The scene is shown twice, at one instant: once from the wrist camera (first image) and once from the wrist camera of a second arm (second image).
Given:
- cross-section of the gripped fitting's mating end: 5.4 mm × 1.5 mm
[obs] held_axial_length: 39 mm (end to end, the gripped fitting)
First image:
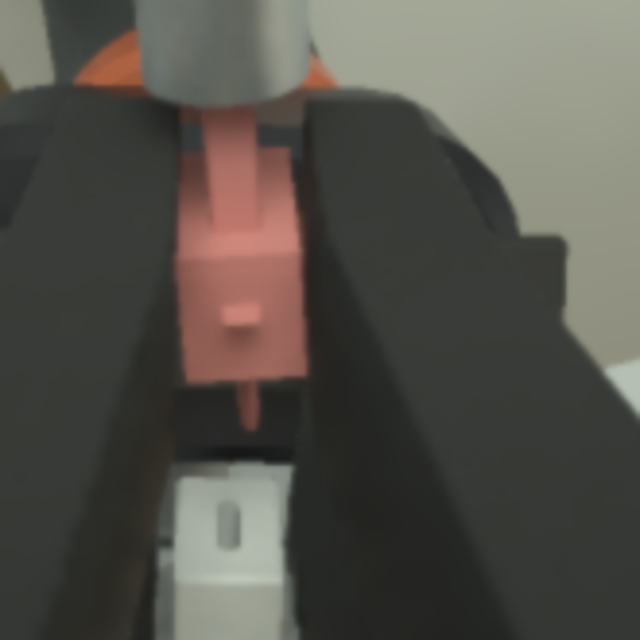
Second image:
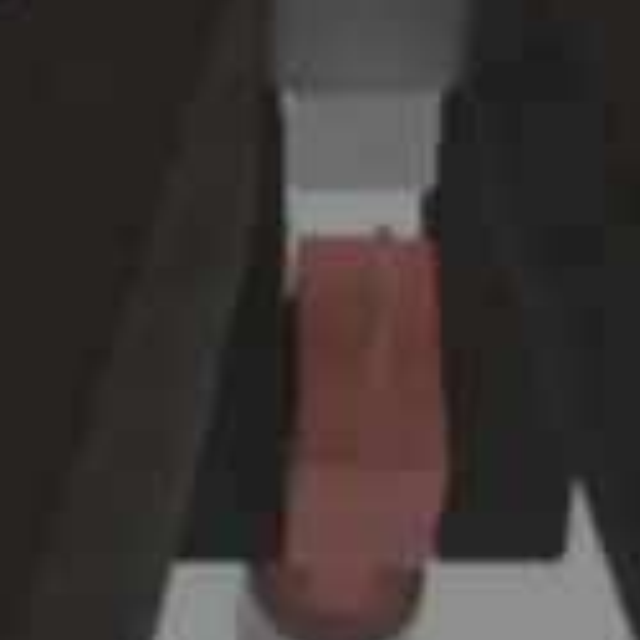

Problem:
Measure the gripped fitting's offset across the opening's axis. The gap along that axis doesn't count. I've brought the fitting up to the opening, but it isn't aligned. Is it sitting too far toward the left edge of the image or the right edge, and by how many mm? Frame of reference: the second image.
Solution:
The right edge, 1.8 mm

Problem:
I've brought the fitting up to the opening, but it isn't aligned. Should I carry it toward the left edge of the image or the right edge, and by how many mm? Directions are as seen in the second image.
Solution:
The left edge, 1.8 mm

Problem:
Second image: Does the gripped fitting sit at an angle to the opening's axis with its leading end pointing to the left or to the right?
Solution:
Right

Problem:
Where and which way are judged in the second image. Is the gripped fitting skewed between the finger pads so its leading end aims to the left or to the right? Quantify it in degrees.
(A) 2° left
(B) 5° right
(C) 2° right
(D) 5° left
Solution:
B

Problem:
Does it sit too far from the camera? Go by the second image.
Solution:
No.

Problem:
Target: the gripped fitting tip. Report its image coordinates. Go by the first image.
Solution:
[250, 413]

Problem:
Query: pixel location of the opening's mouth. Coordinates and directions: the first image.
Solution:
[228, 524]

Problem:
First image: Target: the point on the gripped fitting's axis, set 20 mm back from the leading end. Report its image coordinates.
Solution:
[233, 177]

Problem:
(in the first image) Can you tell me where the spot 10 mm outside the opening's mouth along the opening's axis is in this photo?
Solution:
[231, 412]

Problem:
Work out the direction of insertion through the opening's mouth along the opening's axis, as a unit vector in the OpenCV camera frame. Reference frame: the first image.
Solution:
[-0.02, 0.92, 0.38]

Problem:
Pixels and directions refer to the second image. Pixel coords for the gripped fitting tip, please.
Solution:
[386, 254]

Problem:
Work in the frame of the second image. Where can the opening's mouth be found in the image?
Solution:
[358, 112]

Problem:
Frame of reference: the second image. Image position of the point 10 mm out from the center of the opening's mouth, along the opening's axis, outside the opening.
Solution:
[355, 227]

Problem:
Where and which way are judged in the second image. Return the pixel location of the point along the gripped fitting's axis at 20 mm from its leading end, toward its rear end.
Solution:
[350, 459]

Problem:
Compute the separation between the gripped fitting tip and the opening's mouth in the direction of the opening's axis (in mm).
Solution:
6.8 mm

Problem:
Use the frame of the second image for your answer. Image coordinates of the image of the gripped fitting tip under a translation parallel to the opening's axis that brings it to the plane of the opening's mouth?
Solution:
[389, 174]

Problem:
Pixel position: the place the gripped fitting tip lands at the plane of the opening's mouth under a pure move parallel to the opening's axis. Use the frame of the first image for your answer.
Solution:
[247, 487]

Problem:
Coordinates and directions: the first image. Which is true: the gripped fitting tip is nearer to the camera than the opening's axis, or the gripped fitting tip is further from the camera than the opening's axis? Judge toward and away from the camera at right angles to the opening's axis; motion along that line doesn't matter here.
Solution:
Further

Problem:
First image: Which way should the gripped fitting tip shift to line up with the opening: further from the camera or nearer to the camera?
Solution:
Nearer
